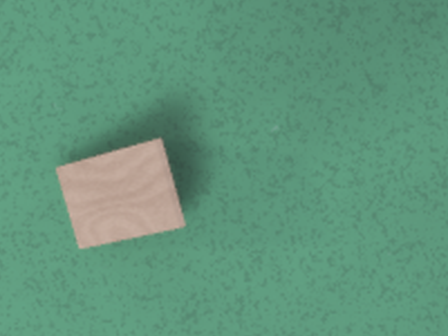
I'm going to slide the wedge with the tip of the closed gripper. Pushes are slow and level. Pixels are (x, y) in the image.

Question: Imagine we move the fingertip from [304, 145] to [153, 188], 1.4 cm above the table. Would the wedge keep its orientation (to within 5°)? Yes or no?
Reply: Yes
